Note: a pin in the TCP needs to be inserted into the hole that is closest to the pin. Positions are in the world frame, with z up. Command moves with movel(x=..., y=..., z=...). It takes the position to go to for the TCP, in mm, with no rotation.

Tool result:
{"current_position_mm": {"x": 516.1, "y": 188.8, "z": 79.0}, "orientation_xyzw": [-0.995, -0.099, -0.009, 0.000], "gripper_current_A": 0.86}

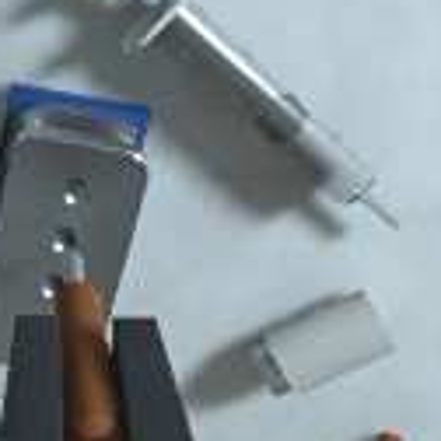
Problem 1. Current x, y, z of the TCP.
{"x": 516.1, "y": 188.8, "z": 79.0}
